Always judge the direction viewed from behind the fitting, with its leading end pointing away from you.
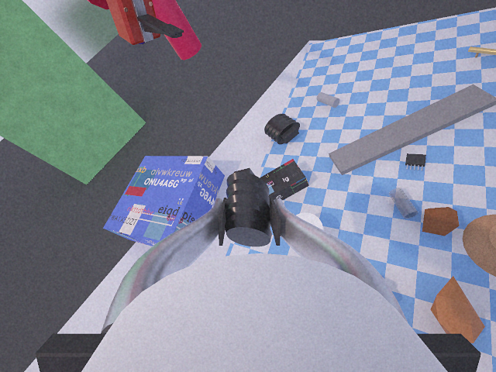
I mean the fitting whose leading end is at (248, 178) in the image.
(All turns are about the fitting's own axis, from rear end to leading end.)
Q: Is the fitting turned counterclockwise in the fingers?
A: Yes
